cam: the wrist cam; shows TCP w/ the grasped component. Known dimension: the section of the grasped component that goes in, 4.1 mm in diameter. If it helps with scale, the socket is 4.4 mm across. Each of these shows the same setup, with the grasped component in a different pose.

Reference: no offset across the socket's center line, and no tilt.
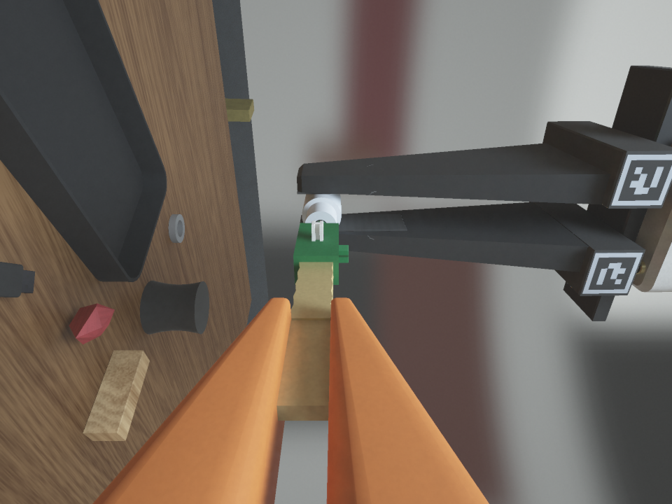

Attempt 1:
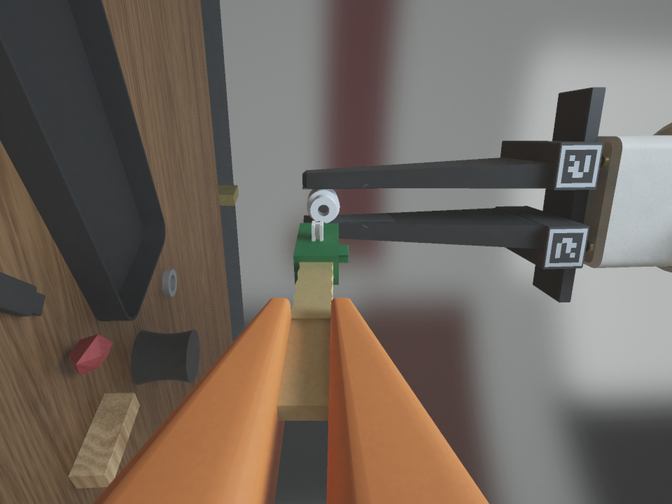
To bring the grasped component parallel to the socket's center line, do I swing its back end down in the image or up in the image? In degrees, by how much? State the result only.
Up, 11 degrees
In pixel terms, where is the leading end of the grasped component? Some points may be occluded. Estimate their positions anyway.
[320, 226]
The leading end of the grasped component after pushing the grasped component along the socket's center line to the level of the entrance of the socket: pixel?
[320, 211]
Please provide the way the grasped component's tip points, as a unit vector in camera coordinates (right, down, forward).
[0.00, -0.47, 0.88]
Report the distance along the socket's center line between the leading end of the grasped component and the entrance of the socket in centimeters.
Unclear from nearly end-on: about 1.9 to 3.6 cm. A side view would help.

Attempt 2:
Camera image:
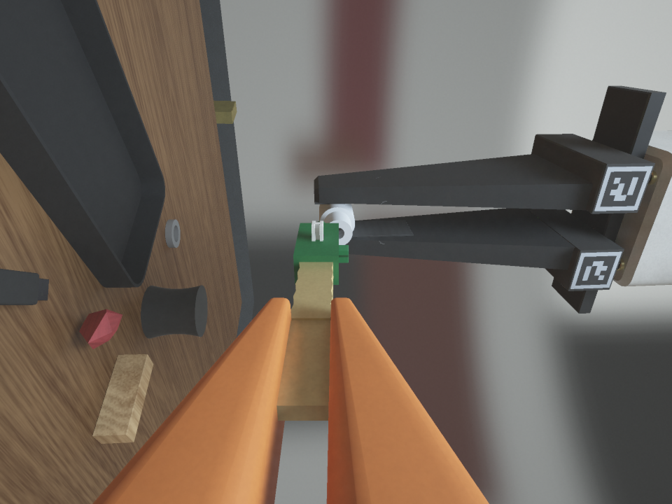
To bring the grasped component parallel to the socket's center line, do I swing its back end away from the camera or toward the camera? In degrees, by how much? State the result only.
0 degrees
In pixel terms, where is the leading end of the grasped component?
[320, 226]
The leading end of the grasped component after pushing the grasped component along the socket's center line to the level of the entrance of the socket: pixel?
[320, 212]
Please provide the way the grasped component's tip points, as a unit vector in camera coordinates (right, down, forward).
[0.00, -0.47, 0.88]
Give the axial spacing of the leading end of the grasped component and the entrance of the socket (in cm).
1.1 cm

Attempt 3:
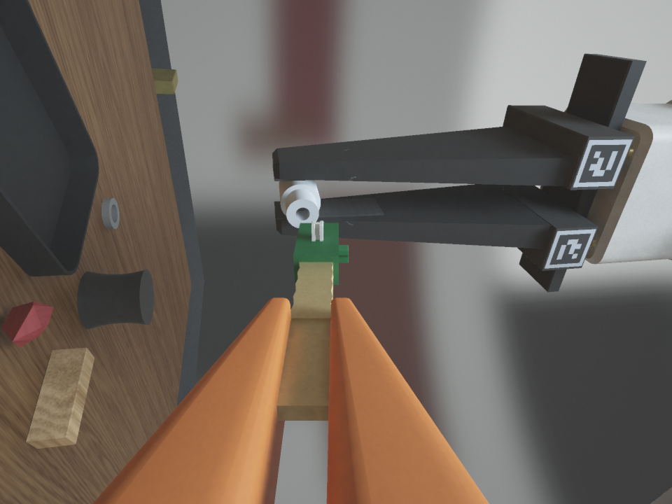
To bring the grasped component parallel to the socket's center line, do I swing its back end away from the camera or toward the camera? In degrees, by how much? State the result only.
Away, 5 degrees
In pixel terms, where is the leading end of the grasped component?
[320, 226]
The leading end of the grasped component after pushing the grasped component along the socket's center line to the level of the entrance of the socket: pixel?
[320, 225]
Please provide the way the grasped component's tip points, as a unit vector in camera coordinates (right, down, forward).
[0.00, -0.47, 0.88]
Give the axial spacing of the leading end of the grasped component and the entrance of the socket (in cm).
0.0 cm

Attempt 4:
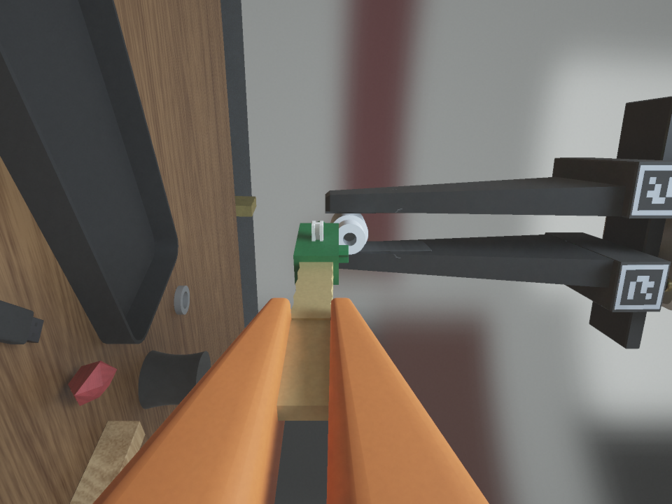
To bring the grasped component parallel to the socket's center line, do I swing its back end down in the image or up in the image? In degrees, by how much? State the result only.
Up, 13 degrees
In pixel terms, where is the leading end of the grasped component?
[320, 226]
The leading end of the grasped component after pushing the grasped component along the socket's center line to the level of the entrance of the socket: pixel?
[320, 225]
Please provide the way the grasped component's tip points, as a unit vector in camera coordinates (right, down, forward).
[0.00, -0.47, 0.88]
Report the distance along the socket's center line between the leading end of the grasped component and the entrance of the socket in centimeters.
Unclear from nearly end-on: about 0 to 0.9 cm. A side view would help.
